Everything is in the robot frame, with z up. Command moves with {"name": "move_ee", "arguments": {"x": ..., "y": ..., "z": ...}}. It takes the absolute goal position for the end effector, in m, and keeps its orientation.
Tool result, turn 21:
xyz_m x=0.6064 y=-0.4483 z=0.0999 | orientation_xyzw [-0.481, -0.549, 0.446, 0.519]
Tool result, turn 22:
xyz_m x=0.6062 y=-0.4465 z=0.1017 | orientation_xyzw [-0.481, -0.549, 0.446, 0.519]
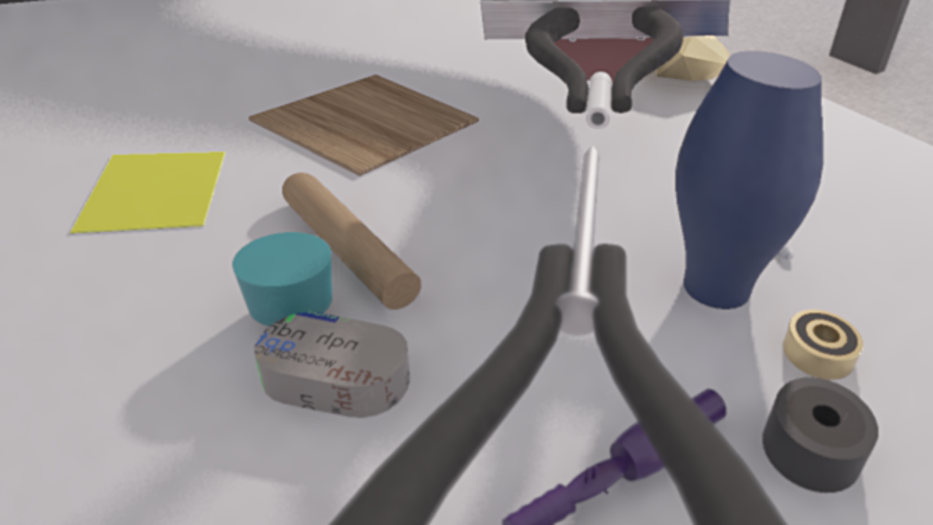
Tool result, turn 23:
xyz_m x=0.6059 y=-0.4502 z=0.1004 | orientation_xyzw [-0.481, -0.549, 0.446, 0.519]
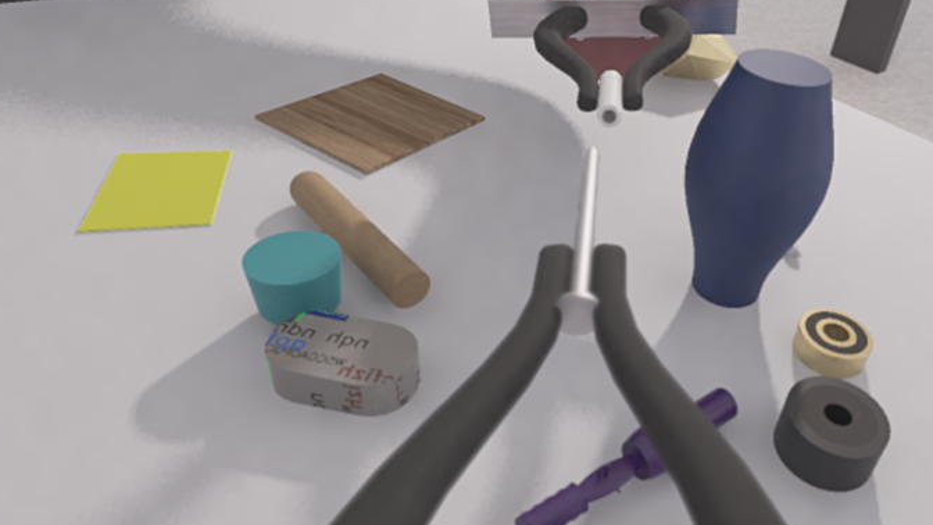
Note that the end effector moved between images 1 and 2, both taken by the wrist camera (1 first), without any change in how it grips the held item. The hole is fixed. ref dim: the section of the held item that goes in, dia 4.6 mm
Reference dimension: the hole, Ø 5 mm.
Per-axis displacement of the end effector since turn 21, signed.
x=-0.0005 y=-0.0019 z=0.0005
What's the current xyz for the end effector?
x=0.6059 y=-0.4502 z=0.1004
